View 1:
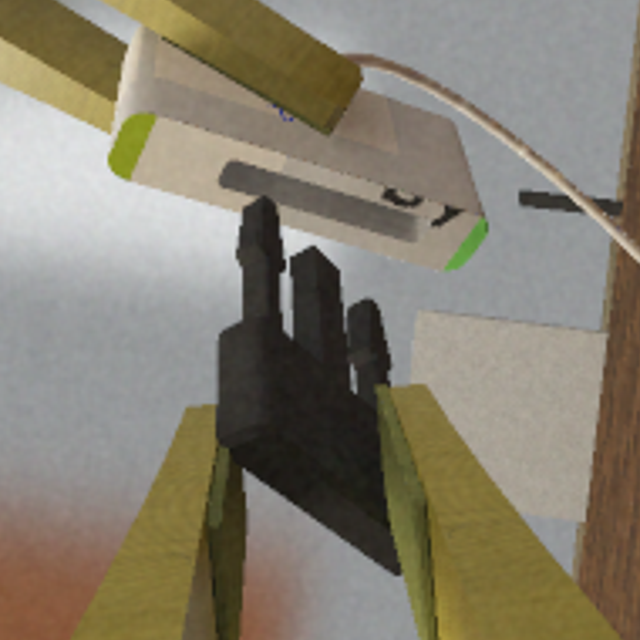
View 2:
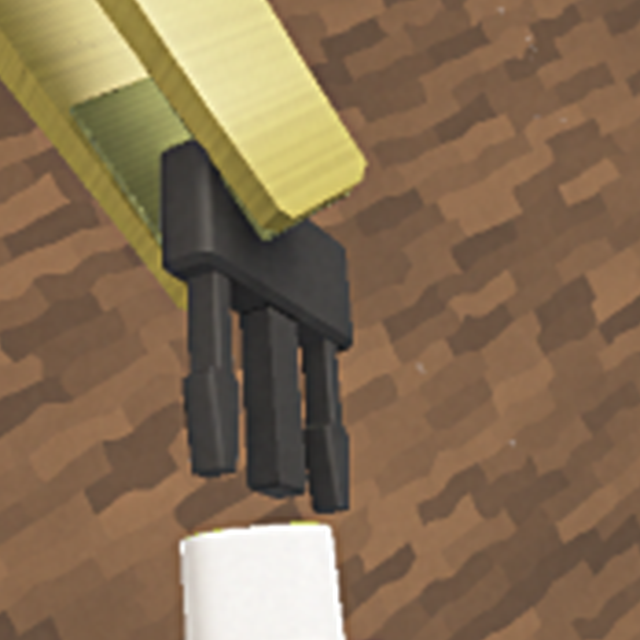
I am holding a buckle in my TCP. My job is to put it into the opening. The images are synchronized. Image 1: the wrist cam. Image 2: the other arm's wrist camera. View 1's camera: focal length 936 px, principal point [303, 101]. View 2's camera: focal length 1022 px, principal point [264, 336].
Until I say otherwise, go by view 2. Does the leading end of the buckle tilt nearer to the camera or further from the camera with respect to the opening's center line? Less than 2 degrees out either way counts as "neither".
neither
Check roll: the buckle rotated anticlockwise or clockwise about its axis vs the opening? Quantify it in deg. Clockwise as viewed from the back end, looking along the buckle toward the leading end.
31 degrees clockwise
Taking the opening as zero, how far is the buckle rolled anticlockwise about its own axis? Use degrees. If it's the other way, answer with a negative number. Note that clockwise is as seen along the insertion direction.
-31
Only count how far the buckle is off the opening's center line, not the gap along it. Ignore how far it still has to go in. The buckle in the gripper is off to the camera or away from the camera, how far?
To the camera, 2 mm.
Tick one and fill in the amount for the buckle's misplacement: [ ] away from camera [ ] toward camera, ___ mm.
Toward camera, 2 mm
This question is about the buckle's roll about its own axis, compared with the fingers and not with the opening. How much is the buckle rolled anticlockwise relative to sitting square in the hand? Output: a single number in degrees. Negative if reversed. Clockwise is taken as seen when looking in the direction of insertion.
32
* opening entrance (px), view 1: [327, 203]
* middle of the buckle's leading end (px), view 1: [314, 260]
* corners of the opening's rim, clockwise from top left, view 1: [228, 157], [434, 220], [417, 245], [214, 185]
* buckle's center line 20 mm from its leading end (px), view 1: [323, 369]
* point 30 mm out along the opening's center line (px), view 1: [346, 351]
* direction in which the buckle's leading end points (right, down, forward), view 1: [-0.05, -0.61, 0.79]
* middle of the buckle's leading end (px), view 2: [278, 493]
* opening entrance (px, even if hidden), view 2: [258, 583]
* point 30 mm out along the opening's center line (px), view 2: [237, 350]
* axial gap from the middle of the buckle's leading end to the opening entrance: 10 mm
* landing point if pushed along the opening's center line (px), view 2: [286, 578]
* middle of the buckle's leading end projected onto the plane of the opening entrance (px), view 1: [309, 215]
